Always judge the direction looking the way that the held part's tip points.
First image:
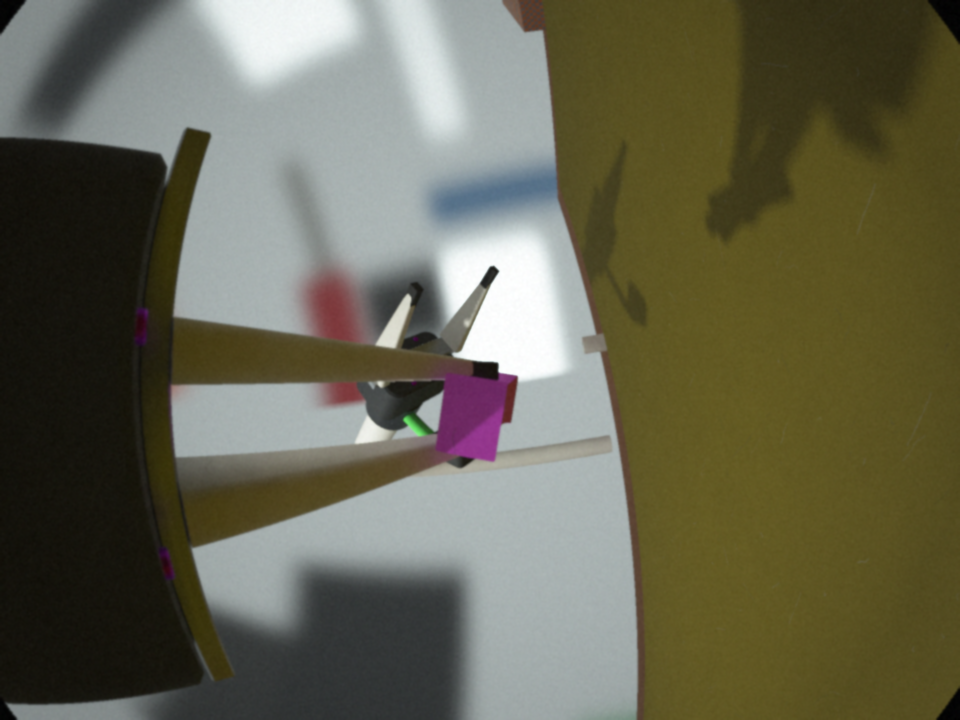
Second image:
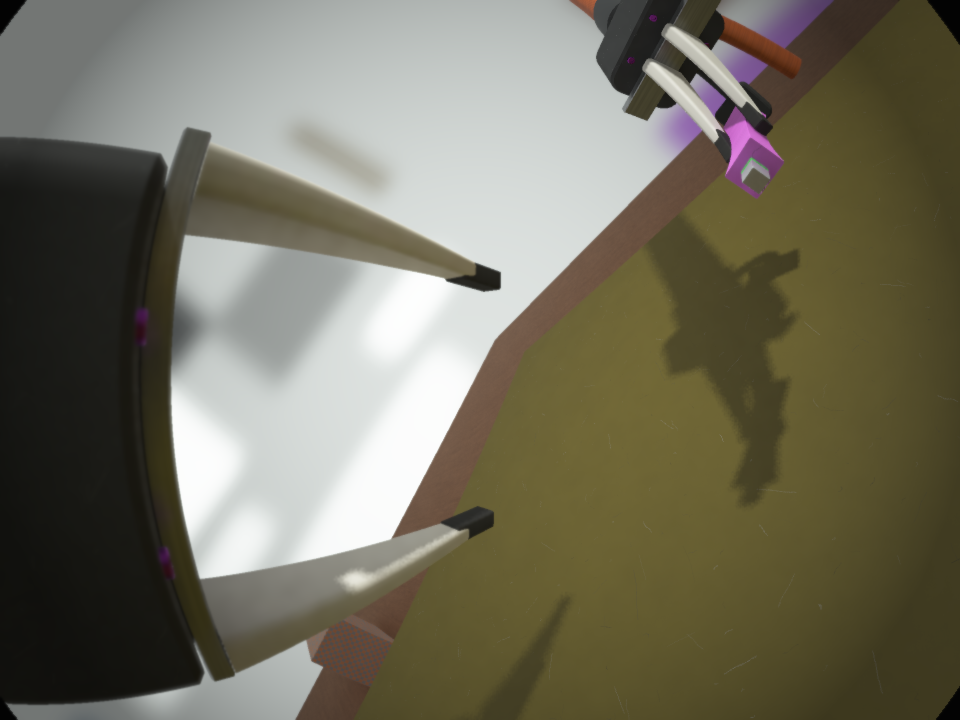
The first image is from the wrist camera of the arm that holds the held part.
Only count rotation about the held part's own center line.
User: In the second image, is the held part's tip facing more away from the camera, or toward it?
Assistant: toward

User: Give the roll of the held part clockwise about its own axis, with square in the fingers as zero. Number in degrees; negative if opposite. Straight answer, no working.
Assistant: 7.3
